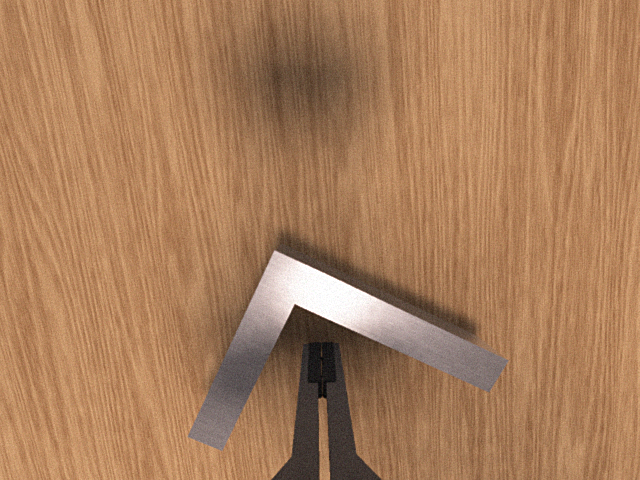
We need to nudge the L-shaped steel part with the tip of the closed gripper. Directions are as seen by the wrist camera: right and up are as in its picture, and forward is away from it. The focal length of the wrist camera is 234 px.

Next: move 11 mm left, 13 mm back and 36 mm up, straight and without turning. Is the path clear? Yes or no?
No

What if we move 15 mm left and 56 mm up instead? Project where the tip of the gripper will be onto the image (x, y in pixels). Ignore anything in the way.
(292, 242)

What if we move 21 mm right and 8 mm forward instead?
(358, 343)
